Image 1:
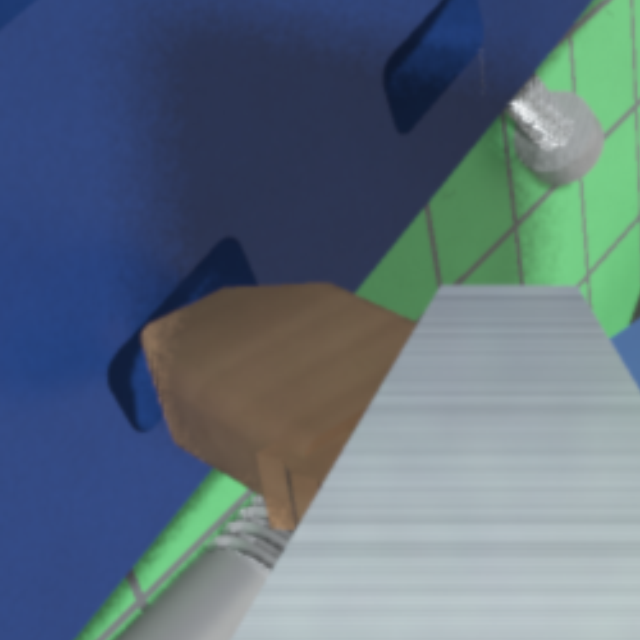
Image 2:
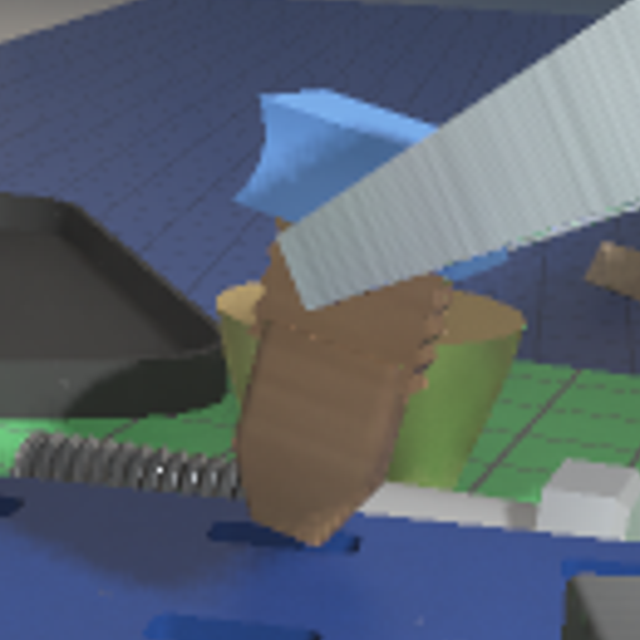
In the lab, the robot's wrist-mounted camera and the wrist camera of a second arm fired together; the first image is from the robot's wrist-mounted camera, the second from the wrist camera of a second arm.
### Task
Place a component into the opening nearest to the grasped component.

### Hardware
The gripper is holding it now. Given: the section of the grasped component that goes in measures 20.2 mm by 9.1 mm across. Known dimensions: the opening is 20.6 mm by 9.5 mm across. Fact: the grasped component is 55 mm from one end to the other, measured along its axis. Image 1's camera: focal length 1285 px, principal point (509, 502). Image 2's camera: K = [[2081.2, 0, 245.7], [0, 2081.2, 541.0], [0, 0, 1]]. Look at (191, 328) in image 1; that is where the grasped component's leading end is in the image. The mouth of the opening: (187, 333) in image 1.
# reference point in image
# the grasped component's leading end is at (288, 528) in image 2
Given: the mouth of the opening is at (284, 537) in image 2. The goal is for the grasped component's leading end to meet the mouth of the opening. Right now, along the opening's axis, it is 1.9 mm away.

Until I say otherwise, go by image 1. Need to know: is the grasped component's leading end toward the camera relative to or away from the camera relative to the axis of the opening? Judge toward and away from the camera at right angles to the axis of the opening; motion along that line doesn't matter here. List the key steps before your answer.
Image 1: tip at (191, 328), opening at (187, 333)
Image 2: tip at (288, 528), opening at (284, 537)
Let g be the gap along the axis, d the offset away from image 1's camera, and s the offset downward in image 1
s ≈ -0.5 mm
In image 1 it looks 0.2 mm out along the axis: 0.76 g + 0.65 d = 0.2
In image 2 it looks 1.2 mm out along the axis: 0.95 g + 0.28 d + 0.16 s = 1.2
Solving: g = 1.9 mm, d = -1.9 mm
Answer: Toward
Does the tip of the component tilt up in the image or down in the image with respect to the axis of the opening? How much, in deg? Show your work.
Tip at (191, 328)
20 mm back along its center line: (338, 405)
If it were straight, that would be at (368, 375)
The difference has a component of 36.0 px down in the image
At about 11.75 px/mm, that's 36.0 / 11.75 = 3.1 mm
Its tail end leans asin(3.1 / 20) = 9° that way, so its tip points up in the image
Answer: Up, 9°
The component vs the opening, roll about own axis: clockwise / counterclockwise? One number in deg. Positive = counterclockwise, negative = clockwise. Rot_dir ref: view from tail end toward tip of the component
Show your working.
Across its tip, its midline runs from (144, 352) to (236, 306)
Matched to the opening, that would run from (149, 364) to (232, 294)
So it's rolled about 14° clockwise
Answer: -14
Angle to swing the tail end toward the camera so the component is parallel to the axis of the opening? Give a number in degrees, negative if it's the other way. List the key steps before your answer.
If it were straight, the component would be seen about 49° from end-on
It's seen about 42° from end-on
Its tail end leans 49 - 42 = 7° toward the camera, so its tip points away from the camera
Answer: -7
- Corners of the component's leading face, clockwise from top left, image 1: (139, 329), (232, 283), (240, 327), (150, 374)
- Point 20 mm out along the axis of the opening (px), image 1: (360, 379)
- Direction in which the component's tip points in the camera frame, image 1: [-0.75, -0.40, 0.53]
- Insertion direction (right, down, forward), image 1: [-0.87, -0.26, 0.43]
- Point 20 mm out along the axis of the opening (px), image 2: (293, 393)
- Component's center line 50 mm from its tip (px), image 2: (391, 167)
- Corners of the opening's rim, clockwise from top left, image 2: (216, 519), (364, 534), (355, 556), (202, 540)
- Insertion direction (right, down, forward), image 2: [-0.05, 0.95, 0.32]
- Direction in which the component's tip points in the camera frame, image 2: [-0.25, 0.90, 0.35]
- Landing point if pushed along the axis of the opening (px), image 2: (288, 542)
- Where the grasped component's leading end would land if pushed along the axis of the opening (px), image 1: (176, 324)
